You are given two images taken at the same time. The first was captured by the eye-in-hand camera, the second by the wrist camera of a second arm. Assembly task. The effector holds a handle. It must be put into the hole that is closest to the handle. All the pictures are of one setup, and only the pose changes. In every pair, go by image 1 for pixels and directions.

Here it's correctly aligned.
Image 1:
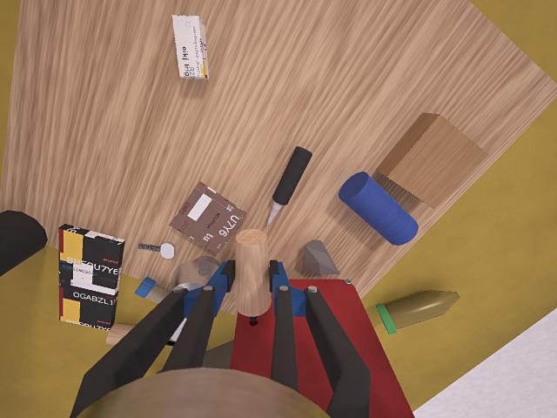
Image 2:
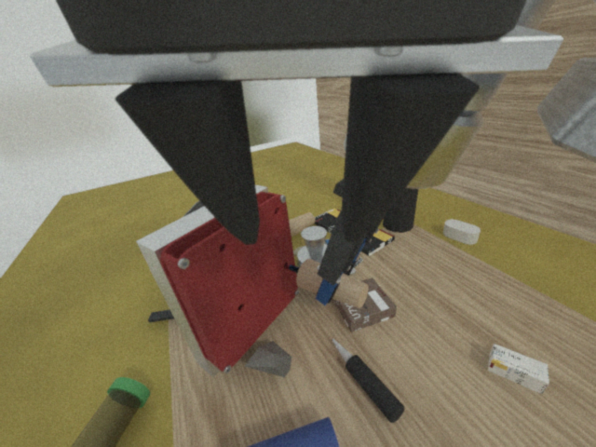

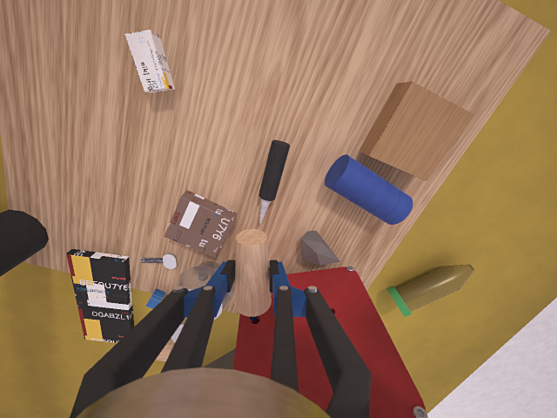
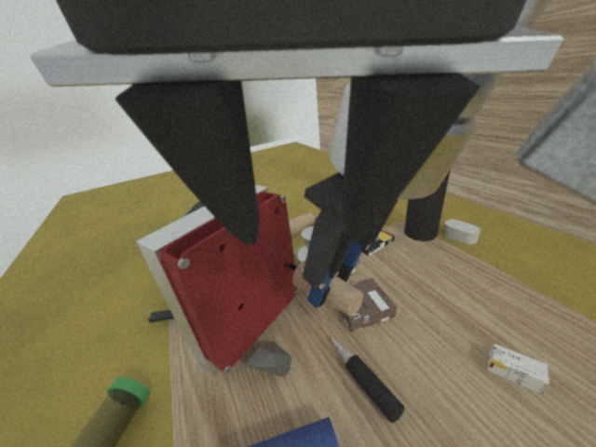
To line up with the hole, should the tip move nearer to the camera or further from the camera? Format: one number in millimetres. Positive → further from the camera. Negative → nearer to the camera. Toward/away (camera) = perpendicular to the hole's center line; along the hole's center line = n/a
1.0
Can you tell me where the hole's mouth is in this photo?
(255, 319)
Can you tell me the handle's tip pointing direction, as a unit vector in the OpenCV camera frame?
[-0.02, 0.91, 0.41]
